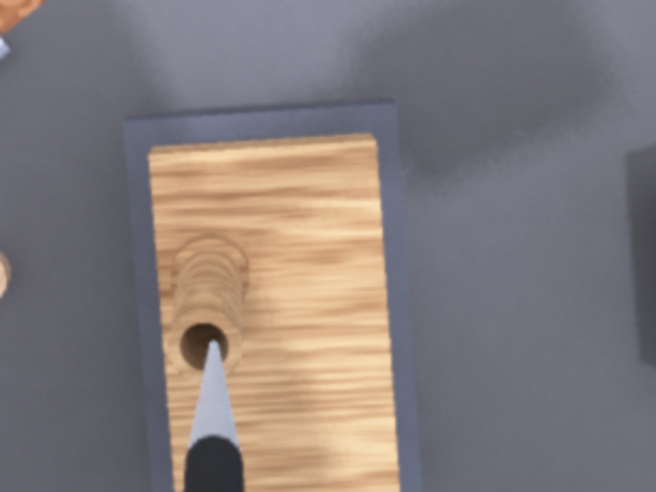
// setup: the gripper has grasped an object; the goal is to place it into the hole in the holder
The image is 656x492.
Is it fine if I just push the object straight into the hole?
No. Tilt the object's tail end 2.6° toward the camera, pivoting on its tip. Shift the object 2 mm left and 1 mm away from the camera. Then guide it straight in.

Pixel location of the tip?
[213, 345]

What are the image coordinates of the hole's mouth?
[204, 346]

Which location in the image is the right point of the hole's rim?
[228, 349]

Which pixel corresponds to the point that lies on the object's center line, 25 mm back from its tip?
[213, 407]

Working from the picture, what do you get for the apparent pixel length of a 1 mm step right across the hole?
5.2

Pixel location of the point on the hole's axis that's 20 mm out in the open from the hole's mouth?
[200, 389]

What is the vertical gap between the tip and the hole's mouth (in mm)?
2 mm

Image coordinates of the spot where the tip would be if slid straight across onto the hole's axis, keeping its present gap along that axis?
[203, 350]

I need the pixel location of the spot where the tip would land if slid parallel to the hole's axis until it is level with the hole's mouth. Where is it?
[214, 341]
